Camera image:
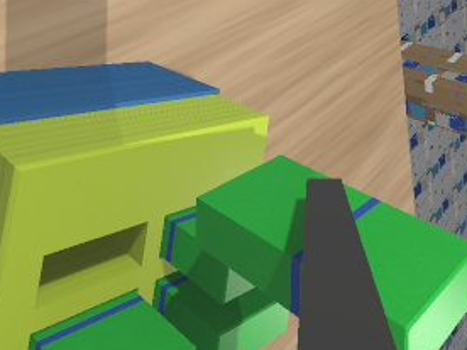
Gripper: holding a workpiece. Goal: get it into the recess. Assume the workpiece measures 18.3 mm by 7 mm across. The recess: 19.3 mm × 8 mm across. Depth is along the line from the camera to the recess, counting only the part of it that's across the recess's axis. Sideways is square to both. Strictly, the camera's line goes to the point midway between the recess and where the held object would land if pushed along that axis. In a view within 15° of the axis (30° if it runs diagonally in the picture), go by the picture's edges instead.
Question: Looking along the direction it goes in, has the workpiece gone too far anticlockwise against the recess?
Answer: Yes

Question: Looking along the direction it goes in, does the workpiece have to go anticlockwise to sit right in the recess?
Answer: No

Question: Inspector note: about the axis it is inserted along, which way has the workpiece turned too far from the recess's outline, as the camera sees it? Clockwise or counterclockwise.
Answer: counterclockwise

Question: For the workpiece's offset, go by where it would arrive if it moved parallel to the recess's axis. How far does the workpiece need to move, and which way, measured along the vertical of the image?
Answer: 19.5 mm toward the bottom

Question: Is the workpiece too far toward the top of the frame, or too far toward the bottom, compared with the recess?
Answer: Too far toward the top
